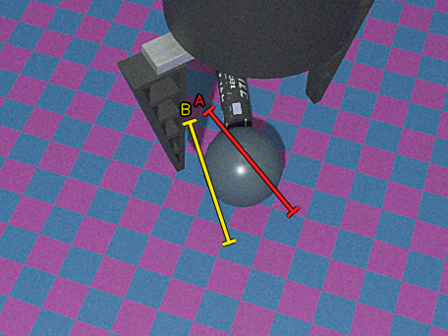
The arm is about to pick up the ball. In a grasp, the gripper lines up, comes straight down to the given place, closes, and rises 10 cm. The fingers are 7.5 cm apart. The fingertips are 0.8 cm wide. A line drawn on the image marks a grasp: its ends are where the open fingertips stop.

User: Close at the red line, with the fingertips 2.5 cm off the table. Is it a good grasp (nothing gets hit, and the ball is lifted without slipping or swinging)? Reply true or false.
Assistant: true
